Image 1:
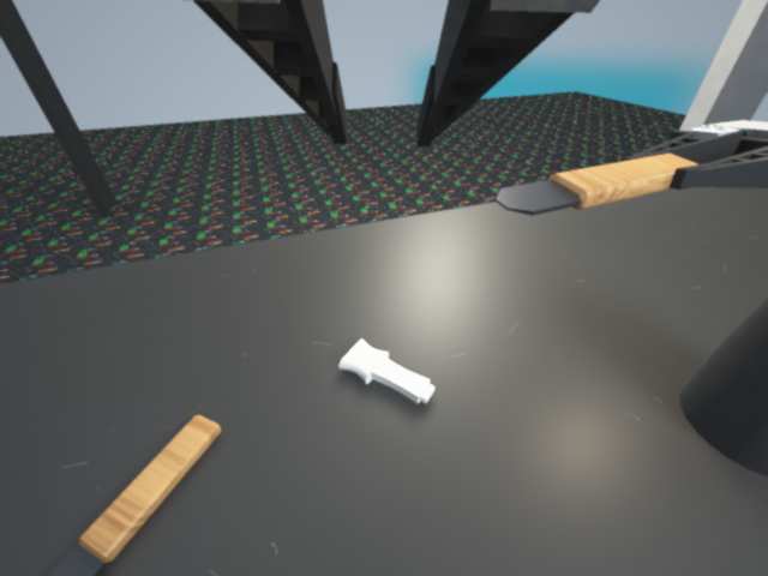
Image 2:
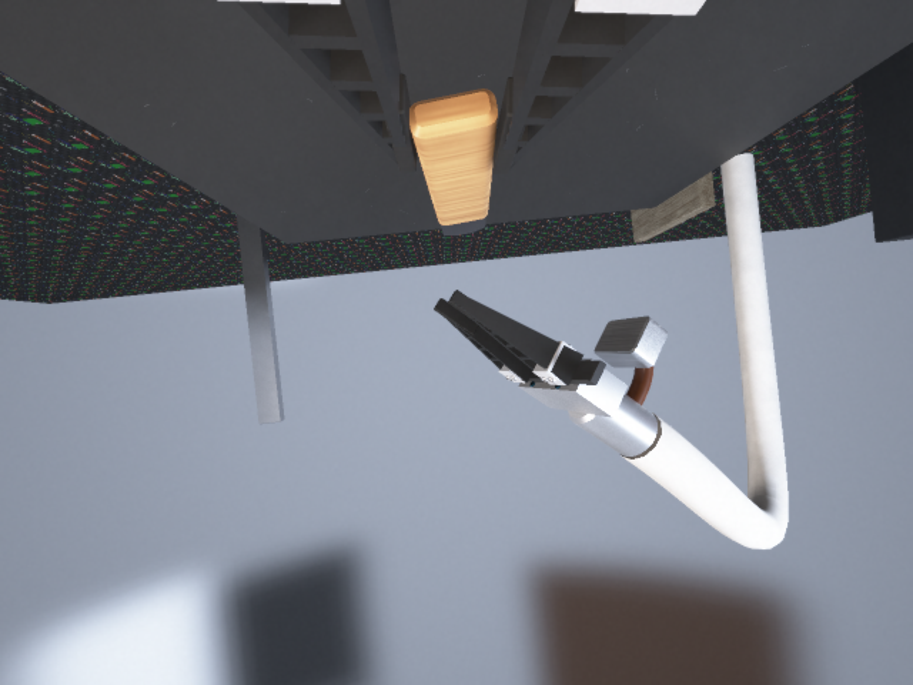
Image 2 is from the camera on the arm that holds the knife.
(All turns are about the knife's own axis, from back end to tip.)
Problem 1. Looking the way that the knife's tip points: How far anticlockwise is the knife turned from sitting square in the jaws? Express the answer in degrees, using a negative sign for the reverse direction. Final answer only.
11
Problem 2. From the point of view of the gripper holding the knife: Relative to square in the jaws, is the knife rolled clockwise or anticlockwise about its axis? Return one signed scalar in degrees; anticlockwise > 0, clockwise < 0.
11
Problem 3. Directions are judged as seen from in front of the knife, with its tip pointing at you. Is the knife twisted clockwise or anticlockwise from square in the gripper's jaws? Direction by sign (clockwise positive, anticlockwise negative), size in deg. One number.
11
